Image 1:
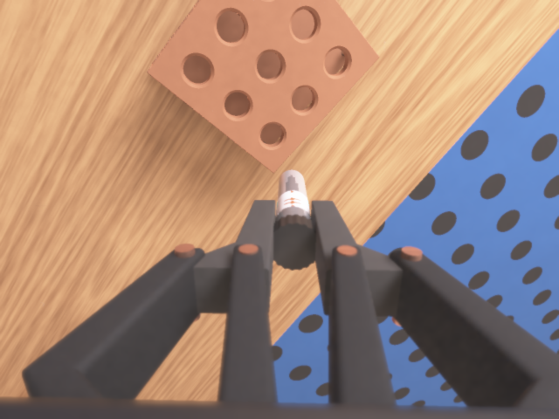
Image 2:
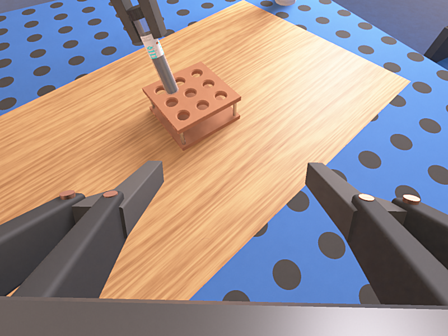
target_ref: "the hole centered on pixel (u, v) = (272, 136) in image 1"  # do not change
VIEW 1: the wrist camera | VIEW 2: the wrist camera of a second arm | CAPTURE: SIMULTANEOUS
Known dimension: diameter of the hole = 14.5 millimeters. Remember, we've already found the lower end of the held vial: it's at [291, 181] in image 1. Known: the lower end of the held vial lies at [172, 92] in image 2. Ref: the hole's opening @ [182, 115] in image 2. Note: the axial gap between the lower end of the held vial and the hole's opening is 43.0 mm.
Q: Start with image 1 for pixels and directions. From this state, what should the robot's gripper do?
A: Swing the held vial's back end 15 degrees to the right and 10 degrees toward the bottom of the picture, pivoting on its leading end. Shift the held vial 10.5 mm toward the top of the picture. Then slide it straight in.
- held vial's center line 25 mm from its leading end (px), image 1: [292, 197]
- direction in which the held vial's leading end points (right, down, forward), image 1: [0.02, -0.35, 0.94]
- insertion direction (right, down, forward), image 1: [-0.24, -0.48, 0.84]
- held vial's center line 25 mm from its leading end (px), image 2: [162, 68]
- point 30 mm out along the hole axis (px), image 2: [178, 95]
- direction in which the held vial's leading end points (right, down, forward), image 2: [0.24, 0.67, 0.70]
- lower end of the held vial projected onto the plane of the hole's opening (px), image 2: [180, 121]
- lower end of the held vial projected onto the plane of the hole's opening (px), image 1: [272, 152]

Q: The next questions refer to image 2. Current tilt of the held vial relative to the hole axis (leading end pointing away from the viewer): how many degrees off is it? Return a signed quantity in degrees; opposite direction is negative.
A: -15
